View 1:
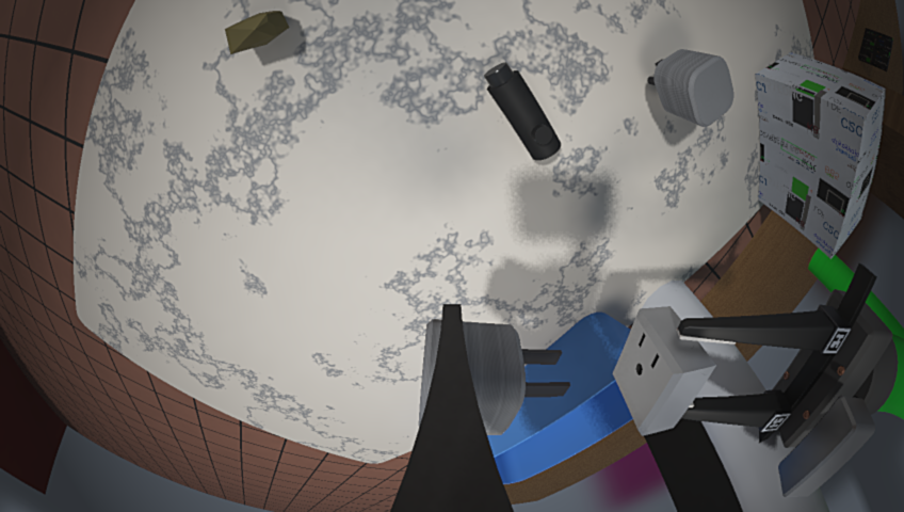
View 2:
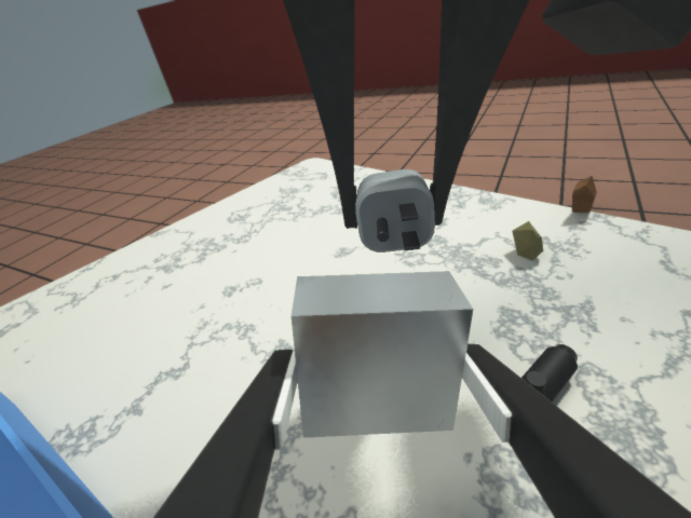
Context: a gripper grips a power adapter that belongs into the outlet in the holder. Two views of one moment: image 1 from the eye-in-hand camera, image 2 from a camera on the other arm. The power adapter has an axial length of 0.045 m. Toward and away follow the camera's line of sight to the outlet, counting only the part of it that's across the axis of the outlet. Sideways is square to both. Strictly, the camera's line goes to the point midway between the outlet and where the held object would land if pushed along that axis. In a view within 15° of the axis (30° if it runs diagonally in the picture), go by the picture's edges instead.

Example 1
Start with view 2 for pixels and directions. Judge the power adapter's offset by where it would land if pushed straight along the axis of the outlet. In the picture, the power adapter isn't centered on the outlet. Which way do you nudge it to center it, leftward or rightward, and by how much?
Leftward, 10.6 mm
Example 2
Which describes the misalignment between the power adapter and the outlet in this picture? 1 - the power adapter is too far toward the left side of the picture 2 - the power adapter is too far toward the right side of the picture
2
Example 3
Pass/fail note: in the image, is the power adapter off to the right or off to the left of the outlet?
Off to the right
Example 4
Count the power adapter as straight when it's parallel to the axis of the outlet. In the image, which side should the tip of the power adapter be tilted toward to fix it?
Right
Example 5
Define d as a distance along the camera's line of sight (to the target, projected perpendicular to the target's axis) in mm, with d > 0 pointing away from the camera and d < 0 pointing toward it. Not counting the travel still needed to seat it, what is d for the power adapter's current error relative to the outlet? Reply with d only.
-8.8
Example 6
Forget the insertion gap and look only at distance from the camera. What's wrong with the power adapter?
Too close to the camera.
